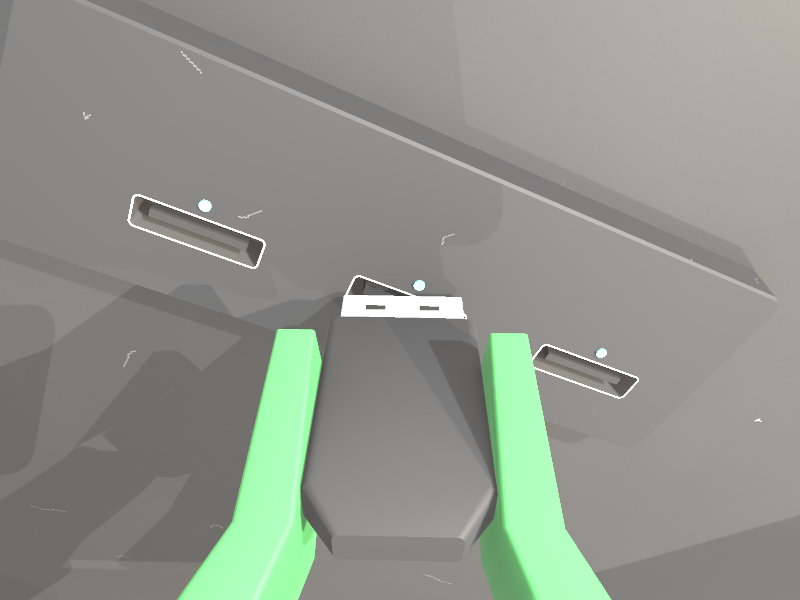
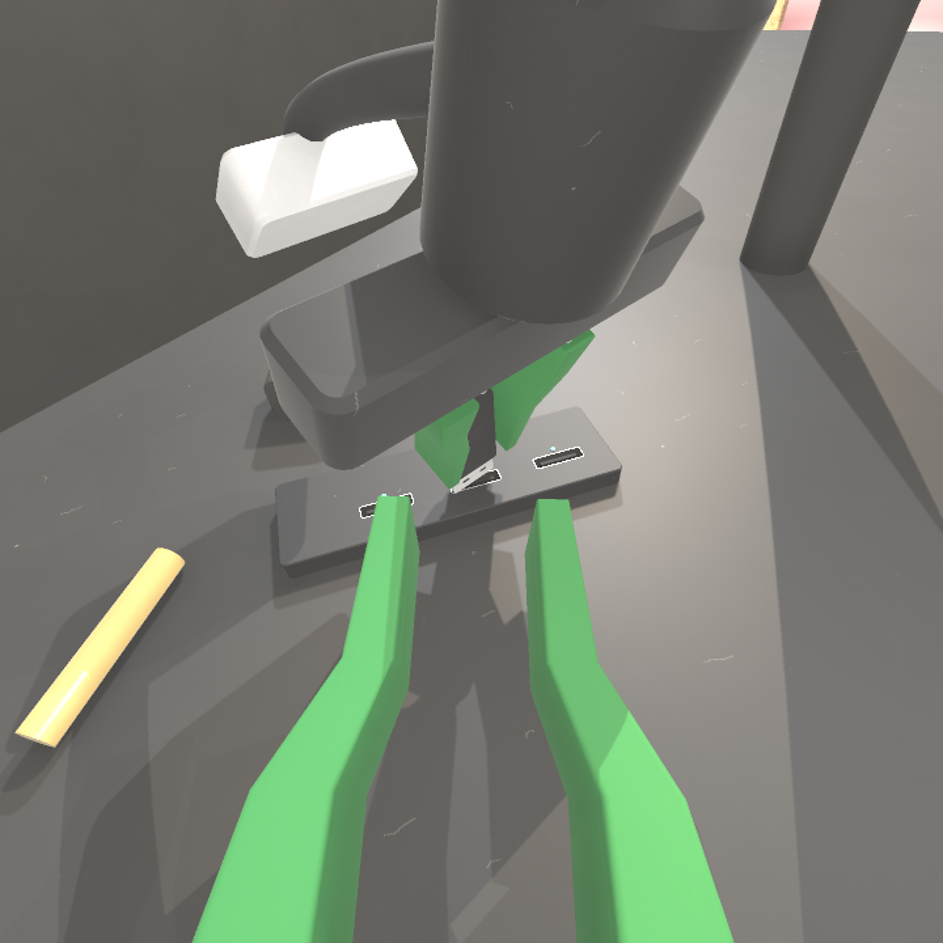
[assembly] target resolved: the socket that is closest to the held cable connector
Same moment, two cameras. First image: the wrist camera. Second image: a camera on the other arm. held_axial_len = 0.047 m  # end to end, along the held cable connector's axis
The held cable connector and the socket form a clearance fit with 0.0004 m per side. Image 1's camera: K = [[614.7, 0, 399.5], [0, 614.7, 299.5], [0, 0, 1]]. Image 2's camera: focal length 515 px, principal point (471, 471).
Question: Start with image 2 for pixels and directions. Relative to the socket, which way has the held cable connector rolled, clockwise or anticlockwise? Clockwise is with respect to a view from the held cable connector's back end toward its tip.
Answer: anticlockwise
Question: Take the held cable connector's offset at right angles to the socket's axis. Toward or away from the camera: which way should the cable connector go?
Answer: Toward the camera
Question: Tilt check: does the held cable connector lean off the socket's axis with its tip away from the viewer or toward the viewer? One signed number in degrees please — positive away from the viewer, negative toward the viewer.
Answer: 0
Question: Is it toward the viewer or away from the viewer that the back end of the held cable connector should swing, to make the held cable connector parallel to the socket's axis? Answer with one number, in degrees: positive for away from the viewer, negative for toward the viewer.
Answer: 0
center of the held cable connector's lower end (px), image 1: (402, 306)
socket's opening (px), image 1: (406, 307)
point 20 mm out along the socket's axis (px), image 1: (405, 385)
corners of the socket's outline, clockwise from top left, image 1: (356, 275), (466, 315), (452, 337), (344, 299)
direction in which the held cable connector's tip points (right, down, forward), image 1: [0.02, -0.60, 0.80]
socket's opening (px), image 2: (474, 481)
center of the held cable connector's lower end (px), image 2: (471, 477)
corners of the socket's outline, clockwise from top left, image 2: (448, 483), (496, 469), (501, 479), (452, 492)
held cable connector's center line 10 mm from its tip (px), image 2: (469, 461)
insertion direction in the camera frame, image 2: [0.07, 0.68, 0.73]
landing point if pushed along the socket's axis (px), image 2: (471, 480)
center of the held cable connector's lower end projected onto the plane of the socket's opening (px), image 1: (402, 301)
